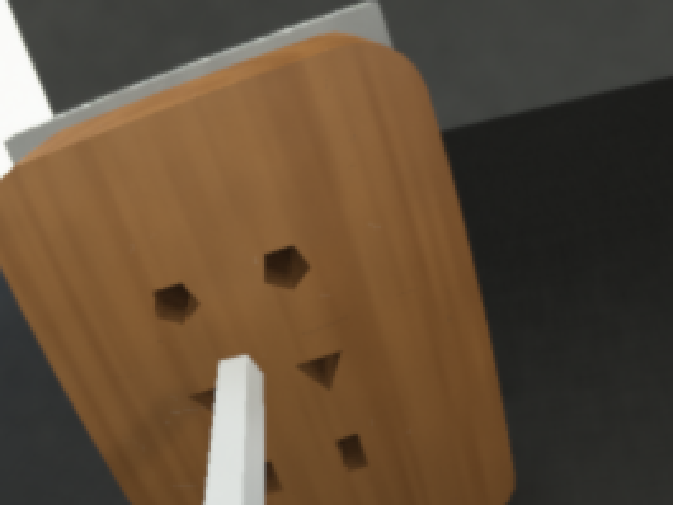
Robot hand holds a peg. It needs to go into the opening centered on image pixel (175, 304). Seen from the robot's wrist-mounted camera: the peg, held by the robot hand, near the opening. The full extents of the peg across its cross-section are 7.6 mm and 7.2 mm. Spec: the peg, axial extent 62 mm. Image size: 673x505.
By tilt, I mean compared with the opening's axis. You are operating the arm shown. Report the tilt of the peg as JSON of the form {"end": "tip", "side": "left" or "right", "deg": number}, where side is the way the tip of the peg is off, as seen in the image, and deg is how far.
{"end": "tip", "side": "right", "deg": 2}

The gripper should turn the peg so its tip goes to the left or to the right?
So the tip goes to the left.

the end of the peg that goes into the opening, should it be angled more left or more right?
left

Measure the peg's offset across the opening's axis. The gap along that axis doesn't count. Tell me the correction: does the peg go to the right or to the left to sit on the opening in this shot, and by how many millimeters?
To the left, 11.8 millimeters

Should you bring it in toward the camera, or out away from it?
In toward the camera

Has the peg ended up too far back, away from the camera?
Yes
